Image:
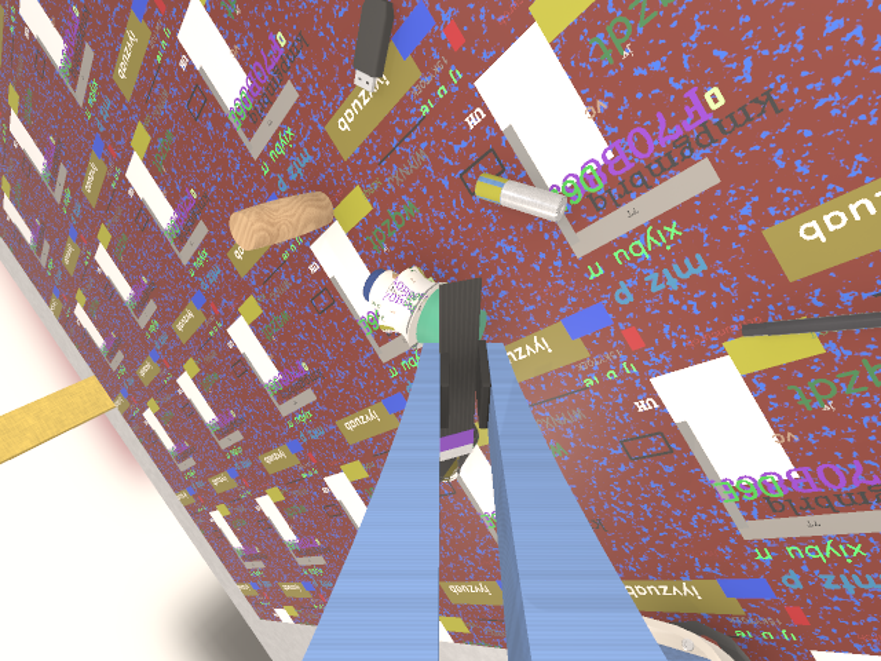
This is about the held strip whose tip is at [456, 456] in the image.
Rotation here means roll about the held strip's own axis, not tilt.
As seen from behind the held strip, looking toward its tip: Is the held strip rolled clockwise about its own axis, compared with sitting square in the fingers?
No

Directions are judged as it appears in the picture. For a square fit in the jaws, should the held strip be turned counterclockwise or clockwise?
Clockwise

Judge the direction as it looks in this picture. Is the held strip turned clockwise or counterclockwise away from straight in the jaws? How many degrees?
Counterclockwise, 20 degrees
